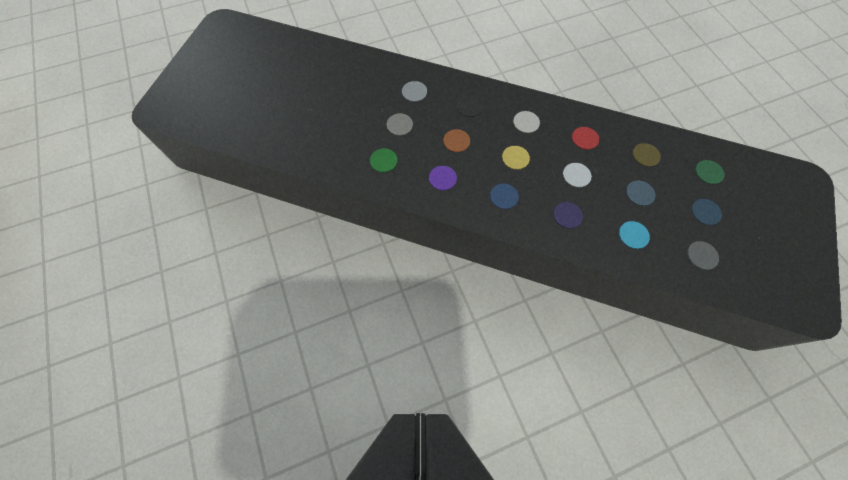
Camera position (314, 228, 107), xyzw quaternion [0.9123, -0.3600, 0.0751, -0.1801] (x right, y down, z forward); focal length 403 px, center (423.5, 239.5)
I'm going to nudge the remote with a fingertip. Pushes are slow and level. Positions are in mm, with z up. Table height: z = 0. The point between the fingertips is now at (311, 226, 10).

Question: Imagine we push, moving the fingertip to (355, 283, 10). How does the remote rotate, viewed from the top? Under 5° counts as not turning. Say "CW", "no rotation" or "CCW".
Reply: CW

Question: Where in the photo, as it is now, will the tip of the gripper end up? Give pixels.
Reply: (396, 150)

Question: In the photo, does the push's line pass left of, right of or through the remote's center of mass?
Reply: Left of it
